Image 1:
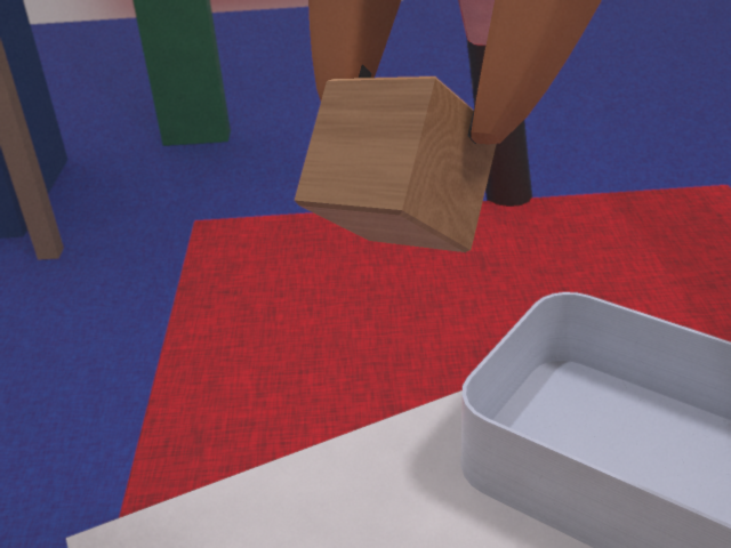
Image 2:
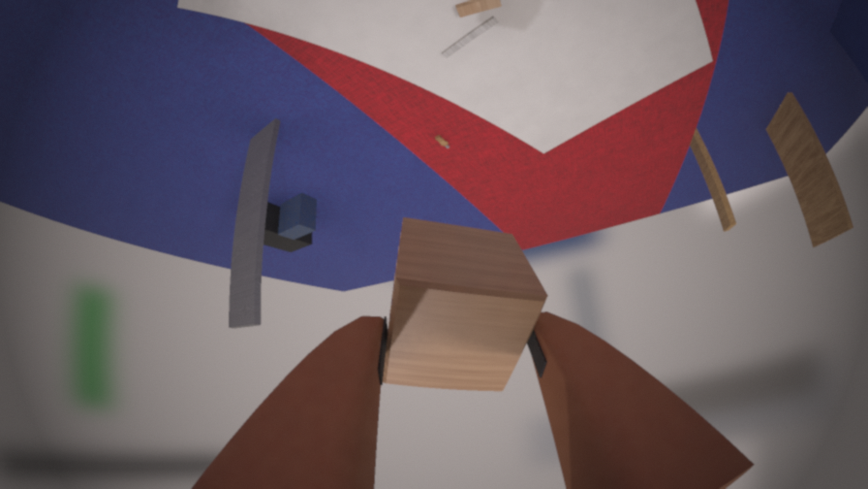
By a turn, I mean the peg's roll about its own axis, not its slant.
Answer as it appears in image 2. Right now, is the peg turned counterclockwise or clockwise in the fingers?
Clockwise
